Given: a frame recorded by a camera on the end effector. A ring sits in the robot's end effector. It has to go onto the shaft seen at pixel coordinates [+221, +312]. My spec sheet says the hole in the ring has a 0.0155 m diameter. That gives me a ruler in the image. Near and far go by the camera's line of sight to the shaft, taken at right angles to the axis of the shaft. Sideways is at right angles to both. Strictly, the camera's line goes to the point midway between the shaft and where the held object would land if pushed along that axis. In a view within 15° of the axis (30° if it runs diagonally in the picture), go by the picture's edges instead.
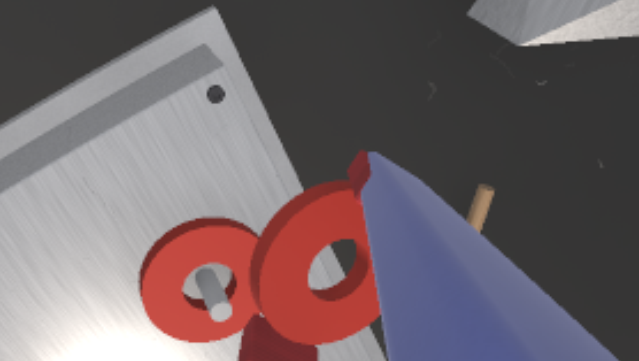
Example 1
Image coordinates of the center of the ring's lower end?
(327, 259)
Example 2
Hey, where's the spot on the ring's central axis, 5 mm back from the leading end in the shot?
(337, 269)
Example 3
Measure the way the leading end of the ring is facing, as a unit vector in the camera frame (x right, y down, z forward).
[-0.45, -0.34, 0.83]
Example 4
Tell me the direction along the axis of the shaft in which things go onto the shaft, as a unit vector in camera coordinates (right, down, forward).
[-0.35, -0.40, 0.85]
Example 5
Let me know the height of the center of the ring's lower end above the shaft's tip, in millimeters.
23.7
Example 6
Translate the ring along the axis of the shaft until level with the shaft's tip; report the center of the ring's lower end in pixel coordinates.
(292, 212)
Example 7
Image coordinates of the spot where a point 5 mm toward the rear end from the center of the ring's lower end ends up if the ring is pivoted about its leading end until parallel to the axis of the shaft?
(335, 270)
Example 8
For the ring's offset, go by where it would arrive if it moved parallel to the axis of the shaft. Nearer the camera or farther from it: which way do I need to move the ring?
Farther from it.
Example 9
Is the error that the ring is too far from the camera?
No
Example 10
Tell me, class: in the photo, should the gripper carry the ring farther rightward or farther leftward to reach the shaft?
It should carry it farther leftward.
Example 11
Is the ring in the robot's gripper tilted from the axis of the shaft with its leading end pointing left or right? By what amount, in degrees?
7° left
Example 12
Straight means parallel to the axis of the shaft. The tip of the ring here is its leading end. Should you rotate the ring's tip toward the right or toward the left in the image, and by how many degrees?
Toward the right, 7°
